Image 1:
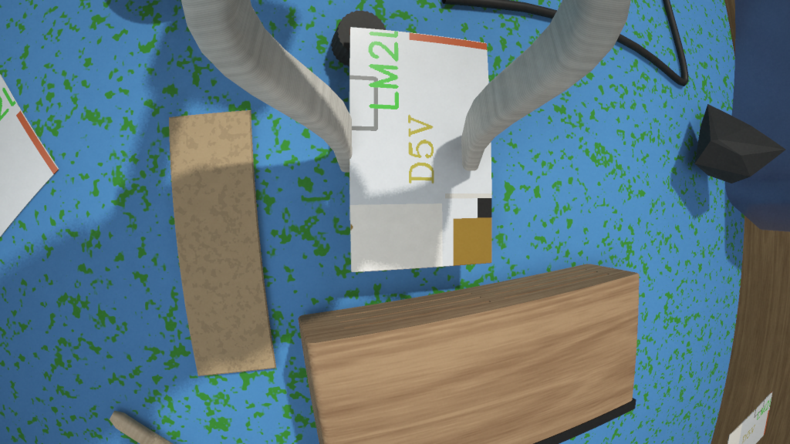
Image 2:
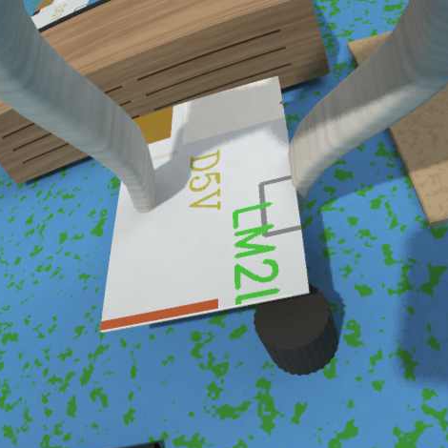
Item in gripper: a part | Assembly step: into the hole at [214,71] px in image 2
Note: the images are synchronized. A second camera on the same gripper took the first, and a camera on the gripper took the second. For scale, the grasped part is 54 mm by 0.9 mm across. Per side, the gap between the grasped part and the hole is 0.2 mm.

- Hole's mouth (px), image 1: [414, 309]
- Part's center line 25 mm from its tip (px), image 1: [424, 197]
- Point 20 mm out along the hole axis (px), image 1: [409, 255]
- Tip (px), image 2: [202, 97]
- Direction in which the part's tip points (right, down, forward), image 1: [0.01, 1.00, 0.05]
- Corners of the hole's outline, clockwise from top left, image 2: [148, 93], [282, 47], [283, 50], [149, 96]
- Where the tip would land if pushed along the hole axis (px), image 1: [428, 307]
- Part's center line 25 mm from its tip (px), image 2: [201, 144]
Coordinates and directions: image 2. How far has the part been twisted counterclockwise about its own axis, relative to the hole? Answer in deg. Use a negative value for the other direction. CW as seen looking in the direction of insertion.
0
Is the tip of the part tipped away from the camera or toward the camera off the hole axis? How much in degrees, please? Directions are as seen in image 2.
1° toward
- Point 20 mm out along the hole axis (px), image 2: [219, 101]
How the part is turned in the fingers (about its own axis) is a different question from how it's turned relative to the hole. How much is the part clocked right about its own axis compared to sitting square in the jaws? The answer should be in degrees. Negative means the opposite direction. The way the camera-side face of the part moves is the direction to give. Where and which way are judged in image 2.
-19
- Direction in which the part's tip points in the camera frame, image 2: [0.01, -0.81, 0.58]
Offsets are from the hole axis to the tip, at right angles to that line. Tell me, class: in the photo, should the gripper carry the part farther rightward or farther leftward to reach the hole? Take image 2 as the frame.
It should carry it farther rightward.
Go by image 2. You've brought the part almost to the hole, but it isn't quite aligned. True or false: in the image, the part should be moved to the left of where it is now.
False
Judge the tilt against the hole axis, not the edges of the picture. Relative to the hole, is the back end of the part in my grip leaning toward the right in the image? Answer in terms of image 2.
No
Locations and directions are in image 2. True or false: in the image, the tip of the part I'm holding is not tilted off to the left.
True
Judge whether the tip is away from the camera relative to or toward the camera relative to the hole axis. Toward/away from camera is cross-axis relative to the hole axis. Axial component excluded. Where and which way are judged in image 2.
Away
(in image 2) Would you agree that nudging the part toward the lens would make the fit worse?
No
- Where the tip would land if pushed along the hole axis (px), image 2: [199, 75]
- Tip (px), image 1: [425, 267]
